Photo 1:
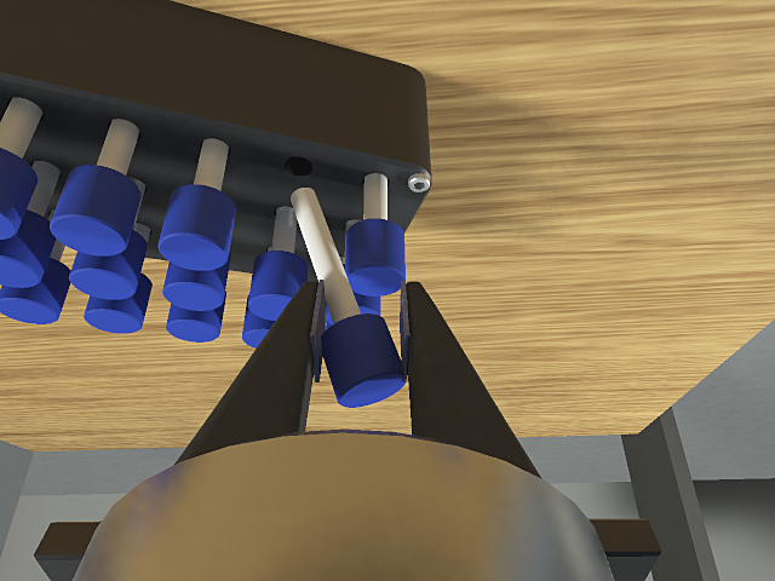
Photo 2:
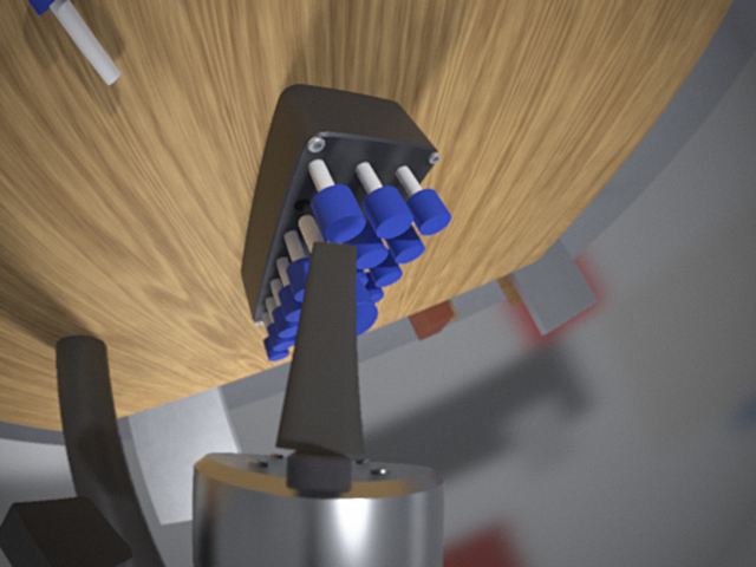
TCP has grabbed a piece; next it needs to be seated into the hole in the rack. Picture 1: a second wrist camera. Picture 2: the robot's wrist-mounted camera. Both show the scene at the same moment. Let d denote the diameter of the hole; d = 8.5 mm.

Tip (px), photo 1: (302, 196)
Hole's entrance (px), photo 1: (298, 166)
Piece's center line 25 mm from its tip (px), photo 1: (327, 264)
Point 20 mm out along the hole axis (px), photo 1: (293, 219)
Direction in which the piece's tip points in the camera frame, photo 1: [-0.34, -0.81, 0.49]
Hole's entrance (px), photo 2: (302, 204)
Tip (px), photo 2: (306, 222)
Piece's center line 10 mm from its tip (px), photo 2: (311, 233)
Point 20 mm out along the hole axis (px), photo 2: (314, 236)
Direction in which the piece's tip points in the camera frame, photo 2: [-0.41, -0.65, 0.64]
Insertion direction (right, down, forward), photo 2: [-0.40, -0.84, 0.36]
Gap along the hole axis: 12.9 mm
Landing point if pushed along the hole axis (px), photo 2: (298, 202)
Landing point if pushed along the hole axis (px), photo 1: (306, 163)

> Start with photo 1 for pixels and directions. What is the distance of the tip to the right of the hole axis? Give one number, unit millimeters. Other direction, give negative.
2.1

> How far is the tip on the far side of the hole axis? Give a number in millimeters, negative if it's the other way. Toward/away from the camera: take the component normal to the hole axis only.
-2.0

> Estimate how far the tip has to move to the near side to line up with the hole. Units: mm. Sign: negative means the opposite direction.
-2.0

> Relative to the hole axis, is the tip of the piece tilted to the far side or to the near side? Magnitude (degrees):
Far side, 5°

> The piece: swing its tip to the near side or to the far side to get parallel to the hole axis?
Near side
